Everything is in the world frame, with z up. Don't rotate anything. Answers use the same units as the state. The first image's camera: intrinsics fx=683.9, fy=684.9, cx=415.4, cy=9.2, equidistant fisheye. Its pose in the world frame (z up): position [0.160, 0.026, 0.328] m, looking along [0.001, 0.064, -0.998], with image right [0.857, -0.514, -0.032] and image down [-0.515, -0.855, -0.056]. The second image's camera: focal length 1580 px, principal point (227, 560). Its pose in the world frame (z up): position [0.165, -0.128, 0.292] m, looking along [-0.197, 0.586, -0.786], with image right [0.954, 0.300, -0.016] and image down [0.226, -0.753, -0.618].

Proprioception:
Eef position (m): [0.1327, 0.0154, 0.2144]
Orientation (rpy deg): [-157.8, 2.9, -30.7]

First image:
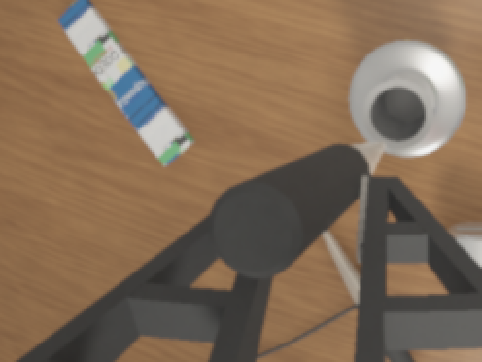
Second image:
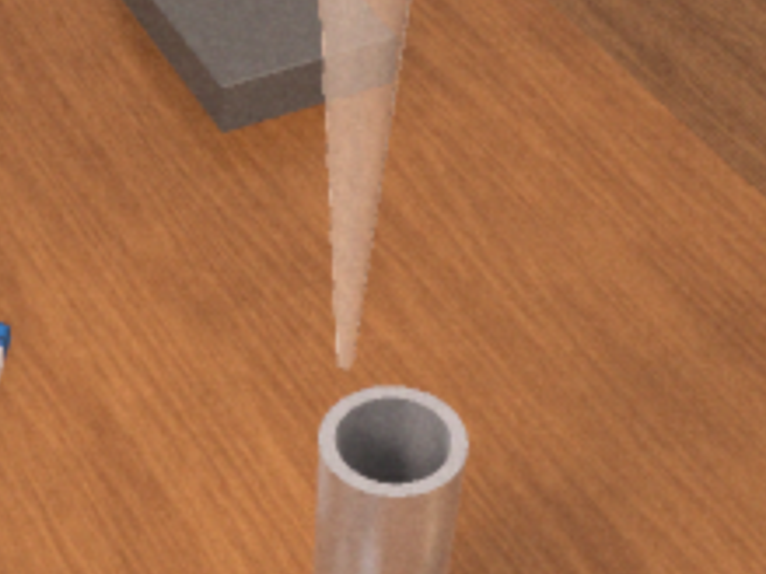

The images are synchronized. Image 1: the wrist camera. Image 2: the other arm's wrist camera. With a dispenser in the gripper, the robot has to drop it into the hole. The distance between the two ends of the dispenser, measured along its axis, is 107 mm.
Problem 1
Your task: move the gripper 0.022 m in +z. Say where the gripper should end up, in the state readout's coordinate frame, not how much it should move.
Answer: [0.1327, 0.0154, 0.2364]
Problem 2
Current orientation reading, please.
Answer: [-157.8, 2.9, -30.7]
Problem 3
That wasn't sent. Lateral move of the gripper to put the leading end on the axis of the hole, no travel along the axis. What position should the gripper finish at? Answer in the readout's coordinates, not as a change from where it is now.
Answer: [0.1390, 0.0195, 0.2144]
